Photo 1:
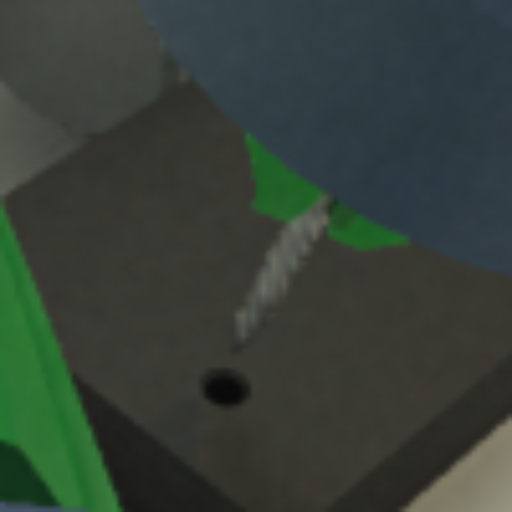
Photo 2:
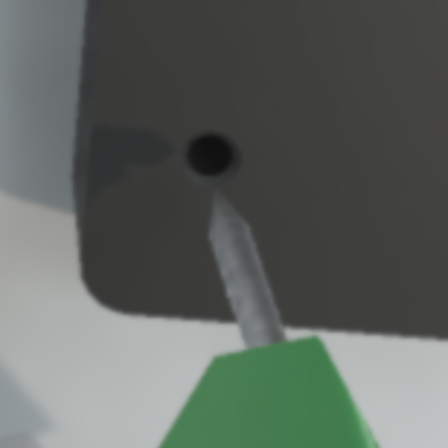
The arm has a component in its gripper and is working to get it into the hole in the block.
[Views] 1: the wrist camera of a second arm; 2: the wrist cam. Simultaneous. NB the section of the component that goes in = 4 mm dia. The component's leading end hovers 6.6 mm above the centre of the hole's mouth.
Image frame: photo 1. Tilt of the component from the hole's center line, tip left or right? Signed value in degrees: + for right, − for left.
-12.0
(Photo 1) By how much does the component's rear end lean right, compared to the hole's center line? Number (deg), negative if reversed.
12.0
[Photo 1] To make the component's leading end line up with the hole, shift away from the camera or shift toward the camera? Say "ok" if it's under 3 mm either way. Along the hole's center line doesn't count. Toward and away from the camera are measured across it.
ok
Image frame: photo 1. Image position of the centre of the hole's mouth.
[224, 387]
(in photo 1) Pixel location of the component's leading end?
[232, 353]
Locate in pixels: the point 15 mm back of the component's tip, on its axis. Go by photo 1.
[277, 272]
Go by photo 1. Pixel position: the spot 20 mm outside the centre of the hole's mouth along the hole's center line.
[248, 275]
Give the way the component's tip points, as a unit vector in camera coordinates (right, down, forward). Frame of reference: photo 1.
[-0.26, 0.65, 0.71]
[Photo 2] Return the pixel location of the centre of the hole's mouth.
[210, 159]
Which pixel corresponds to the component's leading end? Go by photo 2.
[216, 193]
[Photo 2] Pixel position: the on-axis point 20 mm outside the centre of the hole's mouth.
[233, 263]
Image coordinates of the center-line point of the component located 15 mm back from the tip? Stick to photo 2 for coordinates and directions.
[250, 295]
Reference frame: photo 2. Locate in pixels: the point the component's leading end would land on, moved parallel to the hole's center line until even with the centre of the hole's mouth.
[209, 161]
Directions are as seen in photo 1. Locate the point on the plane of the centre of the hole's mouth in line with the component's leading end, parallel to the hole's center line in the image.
[225, 388]
